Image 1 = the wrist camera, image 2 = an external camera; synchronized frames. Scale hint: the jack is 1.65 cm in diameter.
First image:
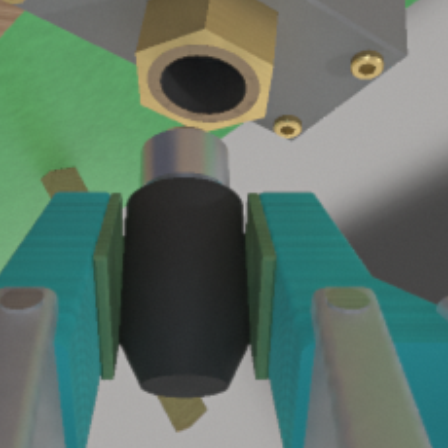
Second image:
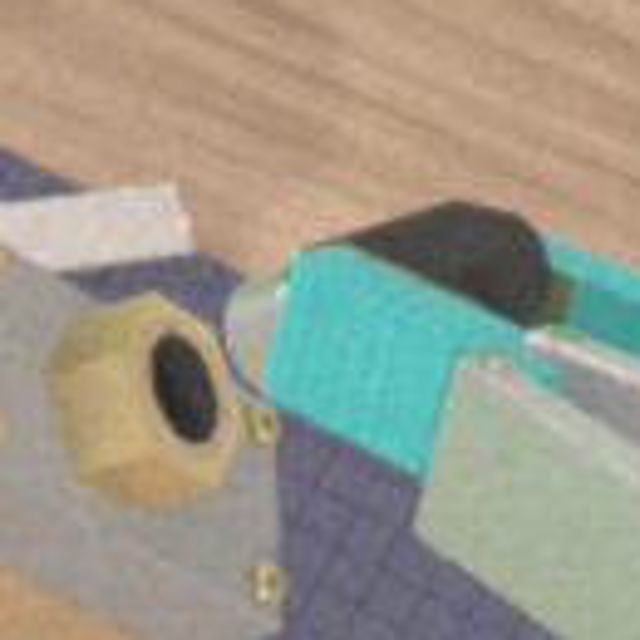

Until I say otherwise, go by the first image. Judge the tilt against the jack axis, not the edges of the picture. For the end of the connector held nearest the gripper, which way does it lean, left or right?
right

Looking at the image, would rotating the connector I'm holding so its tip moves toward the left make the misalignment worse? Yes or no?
Yes

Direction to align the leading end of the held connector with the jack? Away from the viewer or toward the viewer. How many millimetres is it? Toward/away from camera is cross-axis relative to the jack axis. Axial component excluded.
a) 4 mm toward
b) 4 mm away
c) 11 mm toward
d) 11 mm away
a

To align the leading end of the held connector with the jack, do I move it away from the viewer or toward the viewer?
toward

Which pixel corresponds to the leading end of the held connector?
(184, 145)

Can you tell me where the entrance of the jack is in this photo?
(203, 86)

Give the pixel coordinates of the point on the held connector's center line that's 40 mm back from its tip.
(184, 354)

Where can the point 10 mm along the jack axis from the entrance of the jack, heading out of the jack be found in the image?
(196, 128)

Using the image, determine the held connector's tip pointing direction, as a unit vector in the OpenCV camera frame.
[0.00, -0.87, 0.49]

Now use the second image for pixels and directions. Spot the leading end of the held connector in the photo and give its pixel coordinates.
(252, 341)

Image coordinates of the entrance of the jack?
(184, 389)

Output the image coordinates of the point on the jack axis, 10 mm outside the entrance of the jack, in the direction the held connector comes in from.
(244, 370)

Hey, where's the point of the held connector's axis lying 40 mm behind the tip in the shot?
(487, 270)

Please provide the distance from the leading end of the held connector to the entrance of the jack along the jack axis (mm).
11 mm

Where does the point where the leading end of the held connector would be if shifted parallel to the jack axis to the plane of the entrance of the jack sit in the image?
(183, 362)

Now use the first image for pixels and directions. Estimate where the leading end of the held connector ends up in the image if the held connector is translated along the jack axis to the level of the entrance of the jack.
(192, 97)

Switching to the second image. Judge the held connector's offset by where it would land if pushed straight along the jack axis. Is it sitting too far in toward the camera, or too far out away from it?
Too far out away from it
